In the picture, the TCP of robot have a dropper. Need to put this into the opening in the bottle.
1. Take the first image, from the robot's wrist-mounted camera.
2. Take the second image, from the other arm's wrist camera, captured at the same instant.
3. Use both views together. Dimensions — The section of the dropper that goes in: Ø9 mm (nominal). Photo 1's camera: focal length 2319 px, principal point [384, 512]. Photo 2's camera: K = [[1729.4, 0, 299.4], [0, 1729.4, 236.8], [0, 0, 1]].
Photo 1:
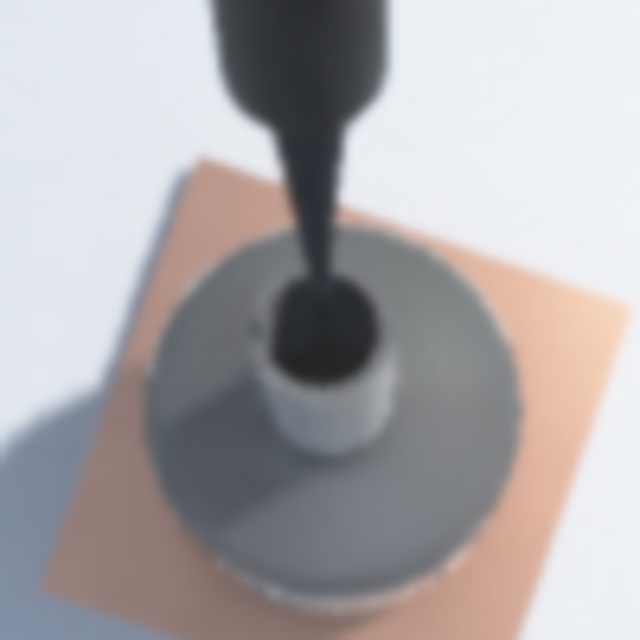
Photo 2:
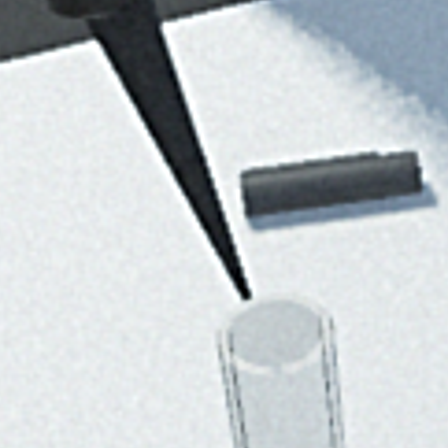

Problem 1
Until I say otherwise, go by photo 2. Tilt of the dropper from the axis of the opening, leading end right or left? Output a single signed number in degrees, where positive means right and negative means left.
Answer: 12
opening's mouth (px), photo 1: [321, 330]
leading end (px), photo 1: [320, 290]
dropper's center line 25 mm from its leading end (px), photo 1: [313, 195]
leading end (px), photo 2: [246, 297]
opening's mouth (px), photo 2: [274, 332]
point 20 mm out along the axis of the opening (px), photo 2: [260, 222]
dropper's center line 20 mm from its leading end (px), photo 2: [198, 188]
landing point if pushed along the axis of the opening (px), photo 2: [252, 334]
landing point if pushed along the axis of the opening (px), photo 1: [321, 302]
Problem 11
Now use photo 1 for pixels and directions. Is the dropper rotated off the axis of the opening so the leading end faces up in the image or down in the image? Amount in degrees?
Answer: 12° down
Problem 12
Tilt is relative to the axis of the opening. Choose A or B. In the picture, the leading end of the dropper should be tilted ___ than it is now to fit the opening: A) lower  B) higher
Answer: B
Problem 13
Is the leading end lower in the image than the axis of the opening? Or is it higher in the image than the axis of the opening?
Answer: higher
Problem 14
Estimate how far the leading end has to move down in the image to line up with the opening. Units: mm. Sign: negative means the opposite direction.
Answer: 3.2
